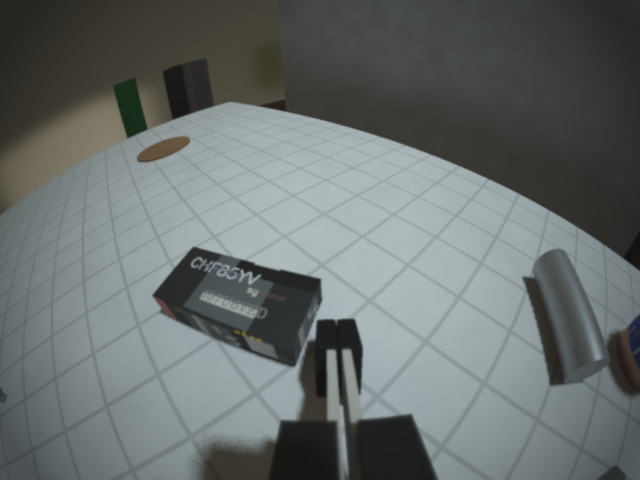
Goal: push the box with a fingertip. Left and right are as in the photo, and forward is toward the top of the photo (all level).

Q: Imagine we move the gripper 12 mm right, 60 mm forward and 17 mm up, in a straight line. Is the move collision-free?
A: Yes

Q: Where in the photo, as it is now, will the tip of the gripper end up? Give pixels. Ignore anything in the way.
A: (352, 236)

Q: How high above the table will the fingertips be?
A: 31 mm

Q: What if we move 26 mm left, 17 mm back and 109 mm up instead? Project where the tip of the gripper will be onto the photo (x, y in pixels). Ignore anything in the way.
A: (199, 129)
